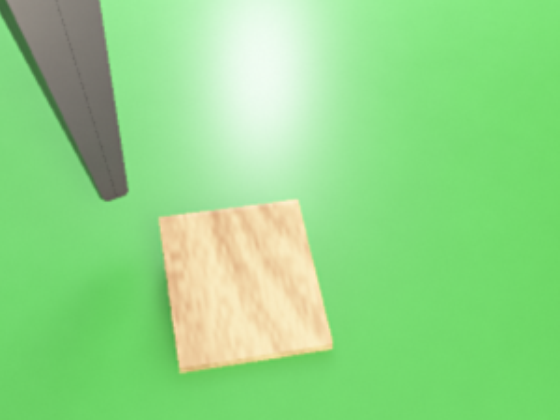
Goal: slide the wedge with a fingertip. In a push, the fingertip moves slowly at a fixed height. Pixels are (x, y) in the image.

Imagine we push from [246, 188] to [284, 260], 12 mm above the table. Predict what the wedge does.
It slides, and turns clockwise by about 30° (seen from above).
